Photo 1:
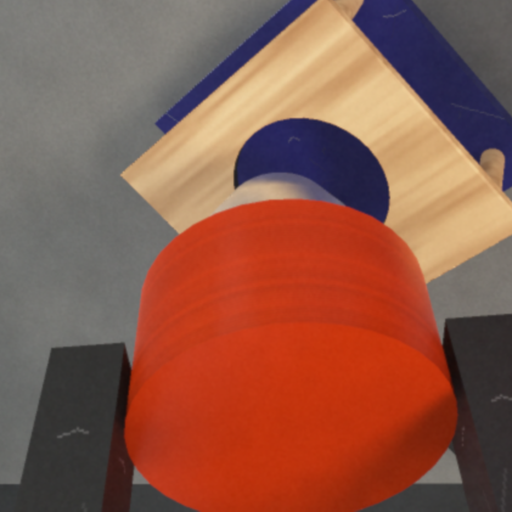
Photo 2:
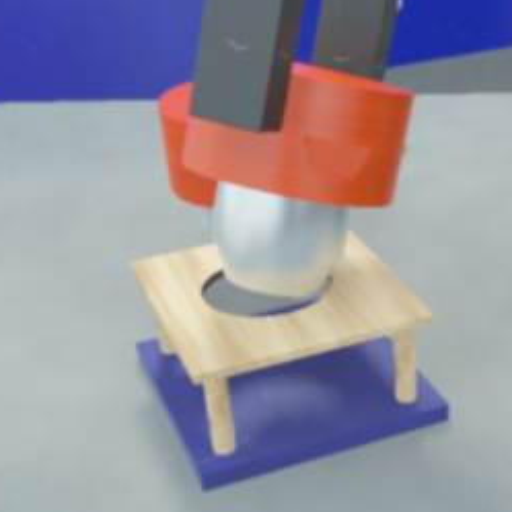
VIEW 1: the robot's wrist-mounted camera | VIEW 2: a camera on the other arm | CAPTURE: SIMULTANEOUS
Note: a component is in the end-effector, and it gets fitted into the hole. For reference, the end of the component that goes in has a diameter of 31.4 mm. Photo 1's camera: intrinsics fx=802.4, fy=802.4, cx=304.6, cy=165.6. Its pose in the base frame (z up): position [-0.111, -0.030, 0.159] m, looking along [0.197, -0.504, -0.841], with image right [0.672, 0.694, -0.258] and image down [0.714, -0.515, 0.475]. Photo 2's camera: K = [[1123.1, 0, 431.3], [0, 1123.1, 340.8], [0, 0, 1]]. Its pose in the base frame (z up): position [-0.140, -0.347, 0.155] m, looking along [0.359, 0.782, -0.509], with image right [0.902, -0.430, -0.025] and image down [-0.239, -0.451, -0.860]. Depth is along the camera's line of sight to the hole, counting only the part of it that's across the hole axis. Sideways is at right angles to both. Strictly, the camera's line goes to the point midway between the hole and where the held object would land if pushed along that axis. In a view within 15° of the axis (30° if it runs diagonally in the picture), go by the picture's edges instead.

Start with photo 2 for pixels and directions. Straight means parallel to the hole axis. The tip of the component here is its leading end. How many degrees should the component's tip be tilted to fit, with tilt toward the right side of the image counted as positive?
16°
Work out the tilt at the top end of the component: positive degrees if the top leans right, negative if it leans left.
+16°
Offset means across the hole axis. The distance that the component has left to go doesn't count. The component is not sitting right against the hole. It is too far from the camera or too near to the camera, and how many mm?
Too near to the camera, by 6.6 mm.
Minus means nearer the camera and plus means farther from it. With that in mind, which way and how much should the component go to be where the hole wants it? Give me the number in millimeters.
+6.6 mm
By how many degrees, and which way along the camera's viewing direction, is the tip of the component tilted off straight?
13° toward the camera
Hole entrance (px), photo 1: (309, 191)
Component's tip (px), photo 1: (278, 214)
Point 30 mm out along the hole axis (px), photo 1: (263, 282)
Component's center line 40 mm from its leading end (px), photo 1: (289, 381)
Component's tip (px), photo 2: (270, 283)
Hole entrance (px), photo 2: (266, 285)
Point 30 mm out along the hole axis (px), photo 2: (253, 168)
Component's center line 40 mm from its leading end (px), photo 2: (301, 113)
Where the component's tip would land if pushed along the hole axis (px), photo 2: (272, 297)
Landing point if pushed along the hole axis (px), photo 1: (283, 204)
